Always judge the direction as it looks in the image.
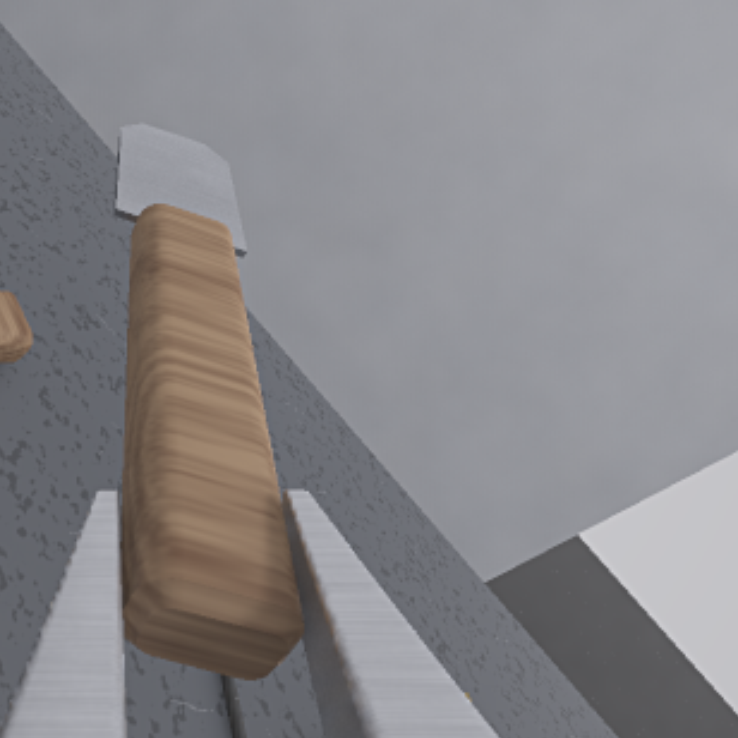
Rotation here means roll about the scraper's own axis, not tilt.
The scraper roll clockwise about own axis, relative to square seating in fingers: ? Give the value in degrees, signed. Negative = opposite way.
19
